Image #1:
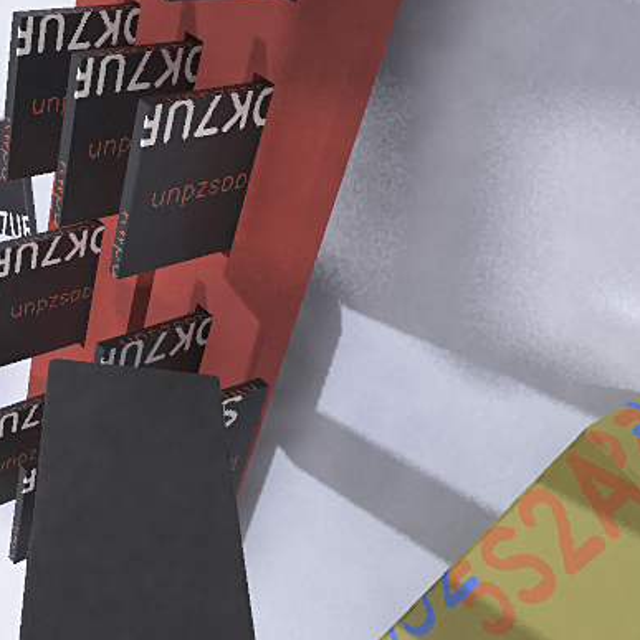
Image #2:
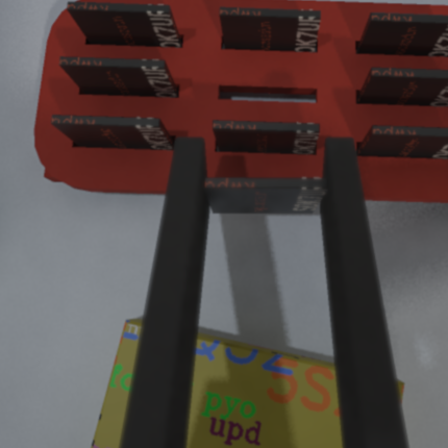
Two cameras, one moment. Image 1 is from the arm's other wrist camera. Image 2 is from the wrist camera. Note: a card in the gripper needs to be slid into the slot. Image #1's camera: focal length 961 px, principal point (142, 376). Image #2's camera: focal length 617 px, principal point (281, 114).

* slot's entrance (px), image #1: (135, 327)
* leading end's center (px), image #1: (245, 446)
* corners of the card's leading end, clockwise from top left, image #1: (260, 376), (270, 385), (232, 509), (223, 500)
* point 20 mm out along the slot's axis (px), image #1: (32, 359)
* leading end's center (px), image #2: (262, 209)
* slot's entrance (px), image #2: (267, 93)
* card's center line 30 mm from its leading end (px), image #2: (266, 184)
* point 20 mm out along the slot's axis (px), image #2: (268, 66)
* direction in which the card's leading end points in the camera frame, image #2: [-0.05, 0.31, 0.95]
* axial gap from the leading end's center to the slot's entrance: 2.4 mm
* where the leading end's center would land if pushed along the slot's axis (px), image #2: (262, 210)
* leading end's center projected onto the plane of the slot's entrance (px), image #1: (257, 441)
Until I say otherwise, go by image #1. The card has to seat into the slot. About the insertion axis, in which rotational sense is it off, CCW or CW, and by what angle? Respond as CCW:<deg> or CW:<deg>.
CCW:2
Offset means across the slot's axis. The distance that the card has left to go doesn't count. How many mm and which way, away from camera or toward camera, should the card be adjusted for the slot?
19.5 mm away from the camera.
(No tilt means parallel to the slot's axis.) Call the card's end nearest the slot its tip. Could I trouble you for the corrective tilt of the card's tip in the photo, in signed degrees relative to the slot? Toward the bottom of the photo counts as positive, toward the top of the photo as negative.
-2°
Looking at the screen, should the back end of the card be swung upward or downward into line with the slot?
downward
